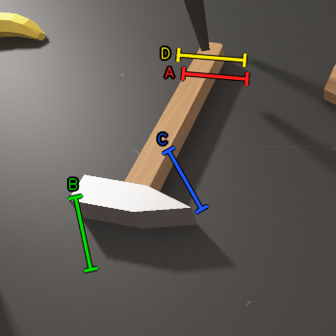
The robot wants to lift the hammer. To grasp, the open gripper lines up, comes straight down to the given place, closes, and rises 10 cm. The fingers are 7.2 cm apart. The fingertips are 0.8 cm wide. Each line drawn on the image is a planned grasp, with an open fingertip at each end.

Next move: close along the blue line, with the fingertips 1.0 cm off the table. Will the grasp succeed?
No.
